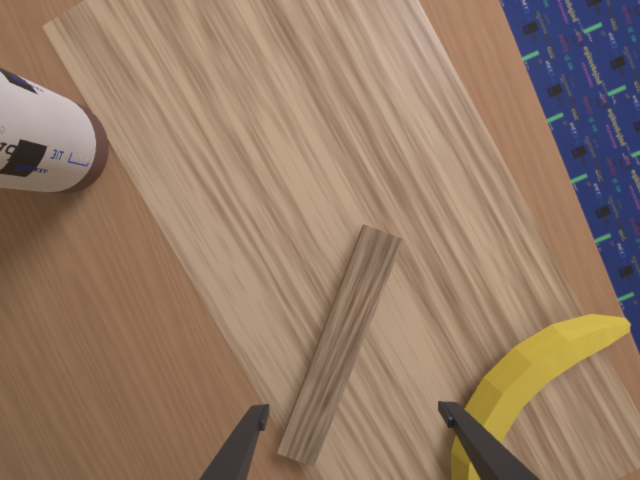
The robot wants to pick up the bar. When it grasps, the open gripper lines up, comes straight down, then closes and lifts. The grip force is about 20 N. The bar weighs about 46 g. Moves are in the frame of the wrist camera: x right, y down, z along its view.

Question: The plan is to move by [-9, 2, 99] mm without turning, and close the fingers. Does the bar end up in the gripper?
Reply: Yes
